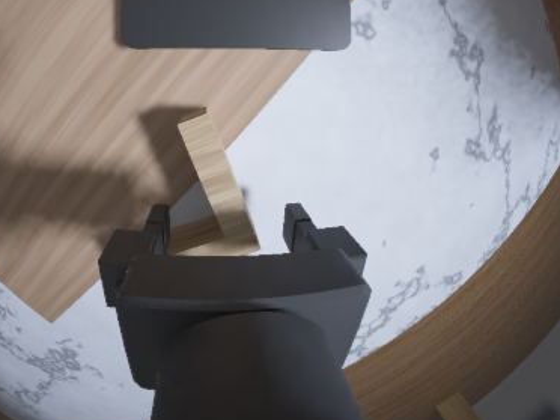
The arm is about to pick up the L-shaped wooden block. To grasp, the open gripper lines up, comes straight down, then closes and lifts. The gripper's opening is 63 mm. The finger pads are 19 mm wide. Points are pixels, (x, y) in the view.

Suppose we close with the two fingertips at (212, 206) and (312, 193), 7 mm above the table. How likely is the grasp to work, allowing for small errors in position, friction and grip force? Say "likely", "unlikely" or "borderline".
borderline
